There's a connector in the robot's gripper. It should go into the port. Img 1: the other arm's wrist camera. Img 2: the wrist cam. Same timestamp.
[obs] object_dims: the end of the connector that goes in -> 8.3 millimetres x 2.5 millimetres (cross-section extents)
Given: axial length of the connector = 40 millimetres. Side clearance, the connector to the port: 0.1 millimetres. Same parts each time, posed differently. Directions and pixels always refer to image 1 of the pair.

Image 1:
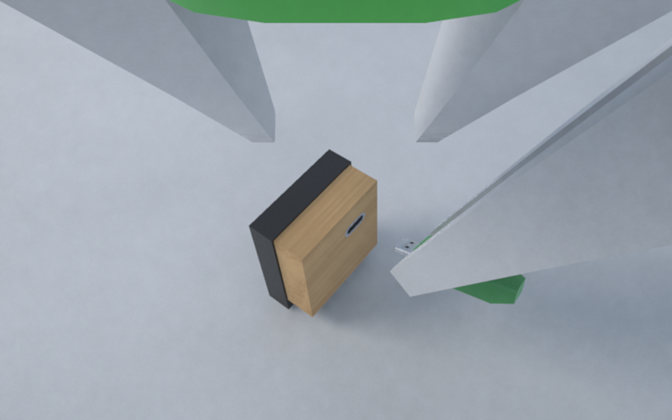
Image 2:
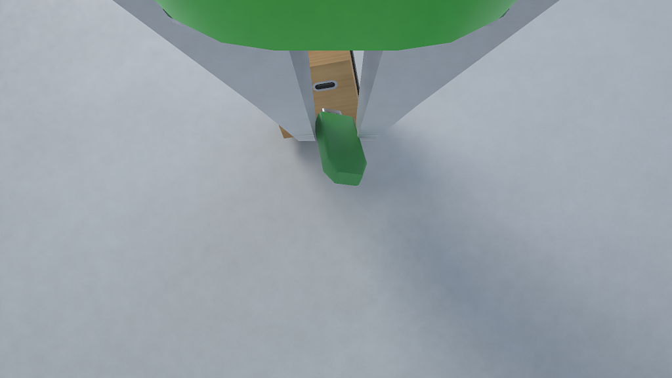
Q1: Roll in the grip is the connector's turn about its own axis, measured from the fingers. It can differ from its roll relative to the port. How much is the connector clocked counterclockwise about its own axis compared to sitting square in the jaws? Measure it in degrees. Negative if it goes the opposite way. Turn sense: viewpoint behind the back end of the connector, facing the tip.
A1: -17
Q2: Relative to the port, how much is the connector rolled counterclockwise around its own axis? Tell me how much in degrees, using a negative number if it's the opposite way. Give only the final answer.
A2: -29
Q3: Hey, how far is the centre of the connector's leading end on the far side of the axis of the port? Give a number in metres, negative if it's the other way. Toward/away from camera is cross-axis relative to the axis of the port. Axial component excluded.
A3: 0.0010
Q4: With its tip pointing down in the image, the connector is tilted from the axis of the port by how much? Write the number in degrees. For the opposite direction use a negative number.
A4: 10
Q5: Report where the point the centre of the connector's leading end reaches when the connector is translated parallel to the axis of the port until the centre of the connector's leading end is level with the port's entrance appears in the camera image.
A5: (359, 220)
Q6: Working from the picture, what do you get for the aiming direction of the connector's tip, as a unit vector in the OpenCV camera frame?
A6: [-0.85, -0.31, 0.42]
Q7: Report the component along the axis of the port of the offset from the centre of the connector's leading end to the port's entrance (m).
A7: 0.0163 m

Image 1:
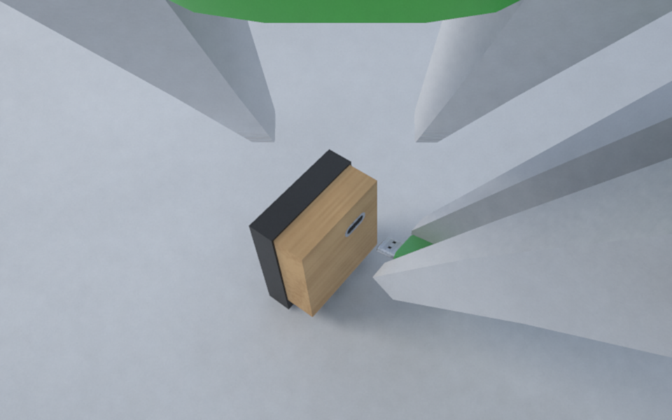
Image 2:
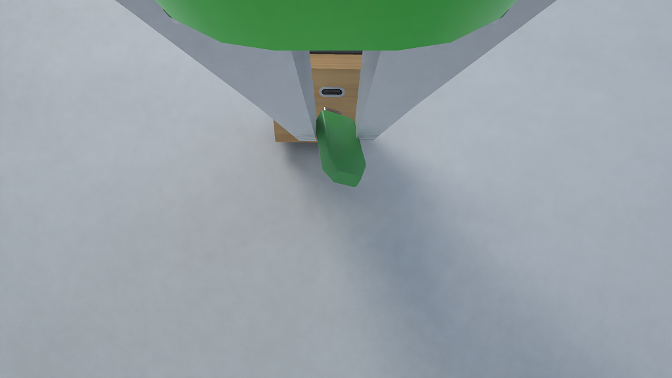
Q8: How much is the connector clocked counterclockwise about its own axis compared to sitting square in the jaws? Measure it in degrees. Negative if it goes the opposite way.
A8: -25
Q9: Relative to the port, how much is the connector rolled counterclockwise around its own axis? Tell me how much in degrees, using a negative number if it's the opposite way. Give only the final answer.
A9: -24
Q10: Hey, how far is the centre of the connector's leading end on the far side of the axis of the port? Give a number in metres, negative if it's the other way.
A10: 0.0017
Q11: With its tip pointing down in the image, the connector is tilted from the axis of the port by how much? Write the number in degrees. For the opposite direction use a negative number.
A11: 7
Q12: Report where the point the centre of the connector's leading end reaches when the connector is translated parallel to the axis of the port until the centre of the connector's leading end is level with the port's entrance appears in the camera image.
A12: (355, 227)
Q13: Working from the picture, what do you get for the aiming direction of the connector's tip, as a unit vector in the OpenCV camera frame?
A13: [-0.86, -0.38, 0.34]
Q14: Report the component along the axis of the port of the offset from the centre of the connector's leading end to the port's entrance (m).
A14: 0.0109 m
